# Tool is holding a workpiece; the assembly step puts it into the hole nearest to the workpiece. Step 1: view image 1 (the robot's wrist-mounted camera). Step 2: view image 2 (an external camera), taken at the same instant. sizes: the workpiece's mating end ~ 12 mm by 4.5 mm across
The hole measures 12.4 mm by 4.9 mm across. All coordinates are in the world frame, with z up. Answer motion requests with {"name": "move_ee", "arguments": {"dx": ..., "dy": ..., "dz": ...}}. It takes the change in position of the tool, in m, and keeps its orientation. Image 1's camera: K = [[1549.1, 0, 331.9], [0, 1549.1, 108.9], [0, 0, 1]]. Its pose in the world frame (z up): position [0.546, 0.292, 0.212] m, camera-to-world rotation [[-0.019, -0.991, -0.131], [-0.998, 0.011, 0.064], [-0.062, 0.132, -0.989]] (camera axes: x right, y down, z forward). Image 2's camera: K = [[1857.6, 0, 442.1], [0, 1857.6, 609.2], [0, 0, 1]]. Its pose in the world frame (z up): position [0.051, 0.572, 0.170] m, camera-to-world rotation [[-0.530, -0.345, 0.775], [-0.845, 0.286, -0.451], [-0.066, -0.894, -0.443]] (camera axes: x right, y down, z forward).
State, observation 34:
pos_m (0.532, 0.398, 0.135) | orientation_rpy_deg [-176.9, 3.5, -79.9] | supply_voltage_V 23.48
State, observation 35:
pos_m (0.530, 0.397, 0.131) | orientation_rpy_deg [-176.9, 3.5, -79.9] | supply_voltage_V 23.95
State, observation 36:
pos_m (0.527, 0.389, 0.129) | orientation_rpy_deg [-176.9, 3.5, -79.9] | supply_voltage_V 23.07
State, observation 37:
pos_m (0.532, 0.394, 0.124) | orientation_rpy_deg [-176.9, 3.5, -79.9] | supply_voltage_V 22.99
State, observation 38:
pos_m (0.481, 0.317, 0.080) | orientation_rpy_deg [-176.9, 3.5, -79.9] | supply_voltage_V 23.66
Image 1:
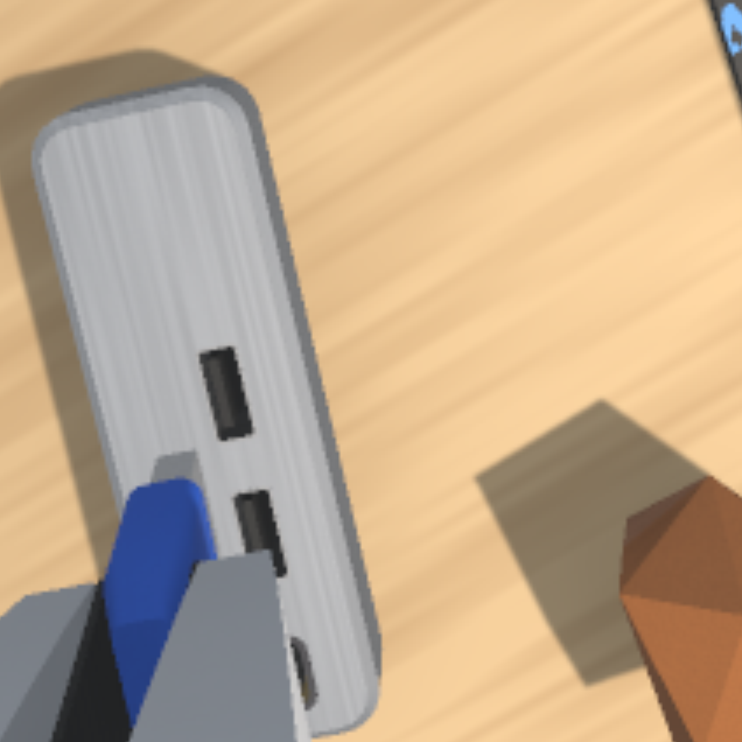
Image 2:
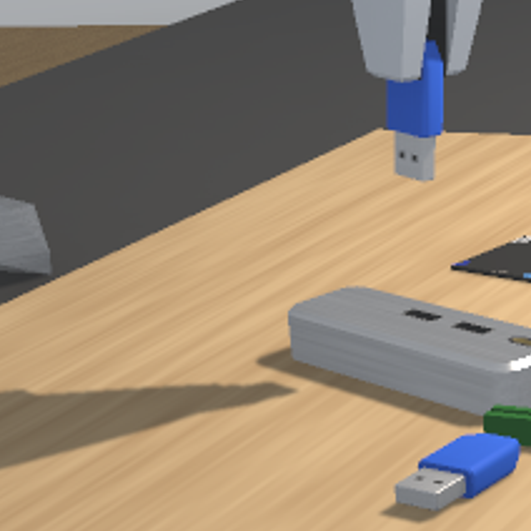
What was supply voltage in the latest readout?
23.66 V
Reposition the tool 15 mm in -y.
{"name": "move_ee", "arguments": {"dx": 0.000, "dy": -0.015, "dz": 0.000}}
